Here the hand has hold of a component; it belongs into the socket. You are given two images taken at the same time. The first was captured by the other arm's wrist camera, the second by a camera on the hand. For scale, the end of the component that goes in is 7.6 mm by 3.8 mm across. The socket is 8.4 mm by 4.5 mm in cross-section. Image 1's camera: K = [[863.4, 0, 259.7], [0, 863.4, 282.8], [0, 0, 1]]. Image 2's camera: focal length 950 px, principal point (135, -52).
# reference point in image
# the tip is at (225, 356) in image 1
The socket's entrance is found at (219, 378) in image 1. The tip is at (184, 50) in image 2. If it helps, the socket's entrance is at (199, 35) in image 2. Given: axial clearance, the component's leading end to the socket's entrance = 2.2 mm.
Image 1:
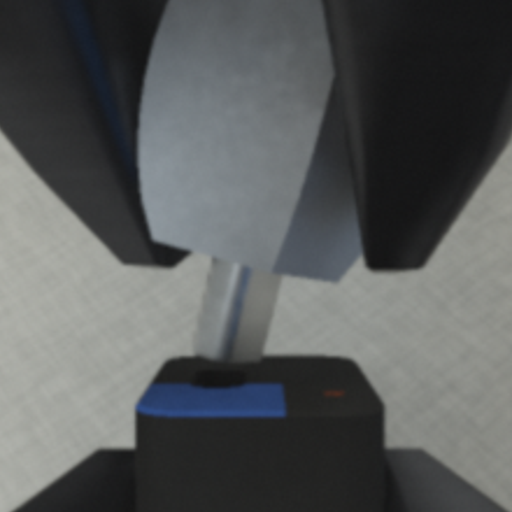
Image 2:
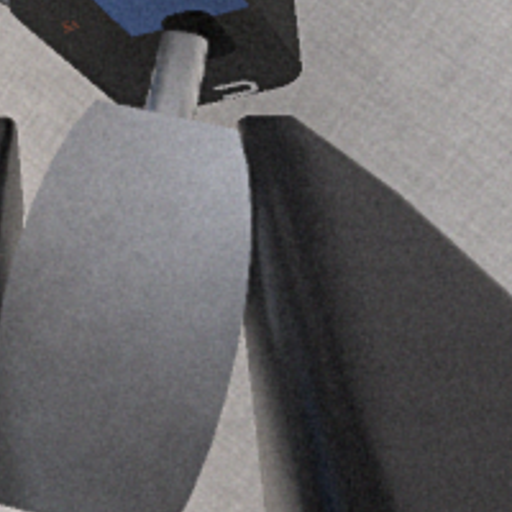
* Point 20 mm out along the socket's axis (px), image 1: (218, 138)
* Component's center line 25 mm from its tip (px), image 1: (302, 54)
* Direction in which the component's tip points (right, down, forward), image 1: [-0.25, 0.97, 0.06]
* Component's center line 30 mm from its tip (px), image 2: (97, 454)
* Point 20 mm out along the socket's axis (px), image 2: (209, 274)
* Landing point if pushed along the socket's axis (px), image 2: (183, 27)
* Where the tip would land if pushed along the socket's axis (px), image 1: (226, 382)

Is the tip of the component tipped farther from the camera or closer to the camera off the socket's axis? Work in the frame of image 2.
Closer

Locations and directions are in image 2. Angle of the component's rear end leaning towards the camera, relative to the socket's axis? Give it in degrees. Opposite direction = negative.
-6.3

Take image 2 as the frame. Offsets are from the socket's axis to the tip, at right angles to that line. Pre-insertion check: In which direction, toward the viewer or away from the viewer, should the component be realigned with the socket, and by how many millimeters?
Away from the viewer, 1.5 mm

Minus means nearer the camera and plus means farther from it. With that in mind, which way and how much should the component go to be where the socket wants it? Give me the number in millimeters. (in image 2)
+1.5 mm

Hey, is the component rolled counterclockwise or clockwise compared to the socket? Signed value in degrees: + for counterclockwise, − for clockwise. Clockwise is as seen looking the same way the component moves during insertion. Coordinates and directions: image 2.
-27.6

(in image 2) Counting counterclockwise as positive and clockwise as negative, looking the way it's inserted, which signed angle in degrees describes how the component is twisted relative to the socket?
-27.6°
